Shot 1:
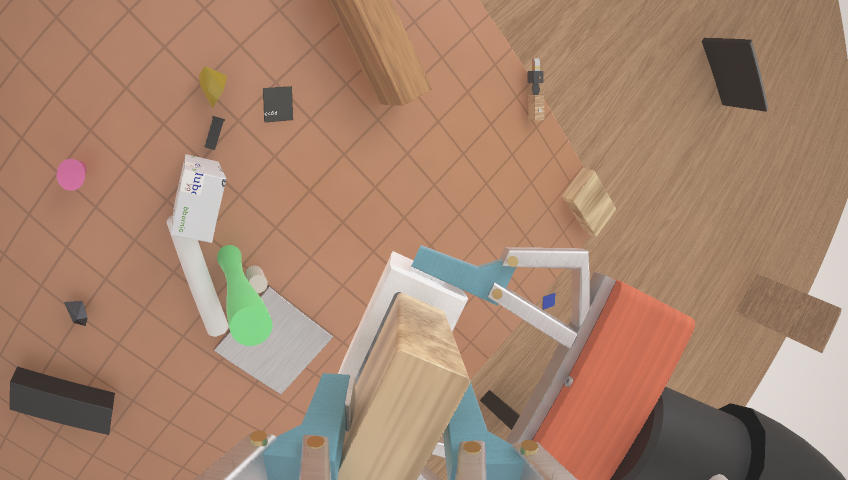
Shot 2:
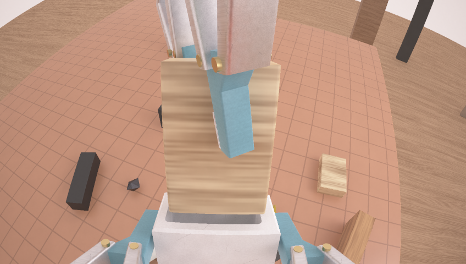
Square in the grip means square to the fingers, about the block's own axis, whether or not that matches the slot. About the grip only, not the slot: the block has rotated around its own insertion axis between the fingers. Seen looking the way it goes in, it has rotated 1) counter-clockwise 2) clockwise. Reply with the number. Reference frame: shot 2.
2

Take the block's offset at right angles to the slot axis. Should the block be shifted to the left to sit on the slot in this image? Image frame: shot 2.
Yes
